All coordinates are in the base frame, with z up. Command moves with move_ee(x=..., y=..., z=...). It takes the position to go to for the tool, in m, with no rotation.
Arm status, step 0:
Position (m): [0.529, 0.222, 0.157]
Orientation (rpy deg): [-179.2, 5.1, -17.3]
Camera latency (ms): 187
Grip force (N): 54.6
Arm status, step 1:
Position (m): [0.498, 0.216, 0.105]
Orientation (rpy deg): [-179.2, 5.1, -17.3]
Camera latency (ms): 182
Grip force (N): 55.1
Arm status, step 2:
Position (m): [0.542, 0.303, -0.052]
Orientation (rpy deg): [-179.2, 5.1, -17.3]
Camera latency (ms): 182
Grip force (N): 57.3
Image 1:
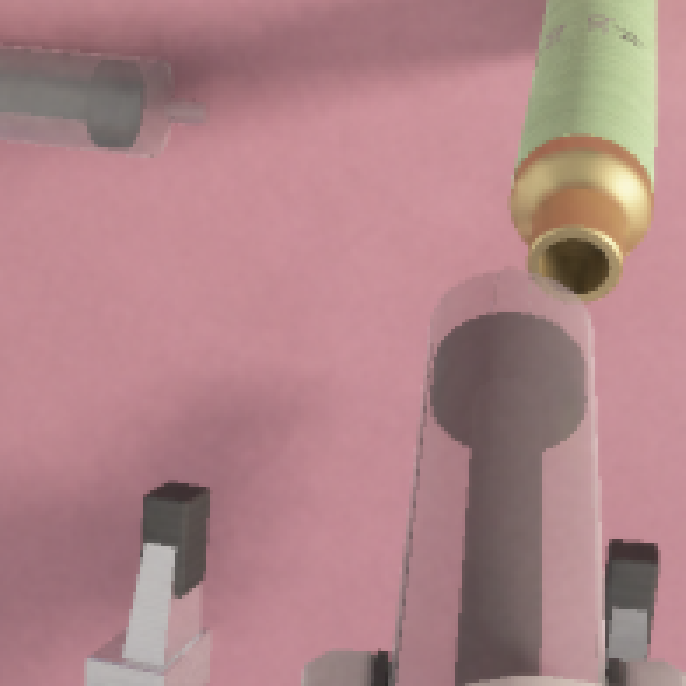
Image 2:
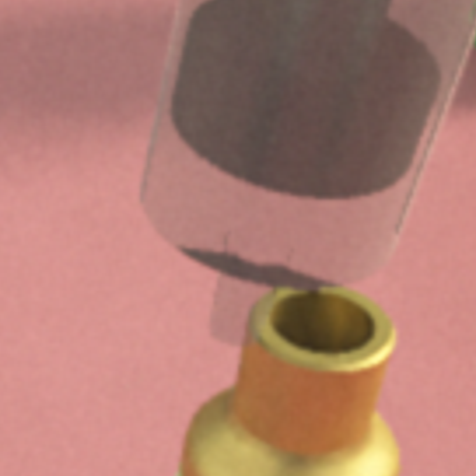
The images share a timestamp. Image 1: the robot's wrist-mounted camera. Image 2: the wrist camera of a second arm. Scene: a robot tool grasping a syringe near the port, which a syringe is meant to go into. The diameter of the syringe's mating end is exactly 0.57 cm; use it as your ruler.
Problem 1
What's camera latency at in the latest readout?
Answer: 182 ms

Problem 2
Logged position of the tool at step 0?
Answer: [0.529, 0.222, 0.157]
